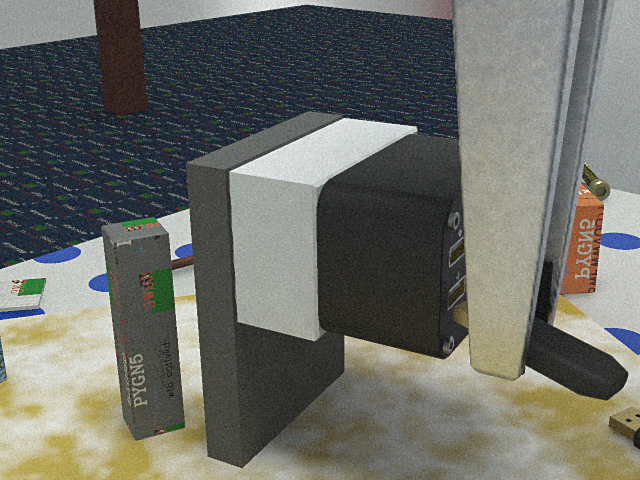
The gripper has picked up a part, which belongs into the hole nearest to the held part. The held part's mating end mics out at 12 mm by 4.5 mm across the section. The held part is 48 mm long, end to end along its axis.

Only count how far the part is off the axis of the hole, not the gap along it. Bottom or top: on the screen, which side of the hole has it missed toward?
bottom
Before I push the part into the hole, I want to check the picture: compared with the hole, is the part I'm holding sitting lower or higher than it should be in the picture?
lower
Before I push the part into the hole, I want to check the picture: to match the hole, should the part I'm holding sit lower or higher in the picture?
higher
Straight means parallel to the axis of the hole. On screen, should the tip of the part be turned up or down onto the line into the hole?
down
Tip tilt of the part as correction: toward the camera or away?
As correction, the tip should be tilted 10° toward the camera.
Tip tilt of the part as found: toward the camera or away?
As found, the tip is tilted 10° away from the camera.
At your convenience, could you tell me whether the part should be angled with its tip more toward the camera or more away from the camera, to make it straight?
Toward
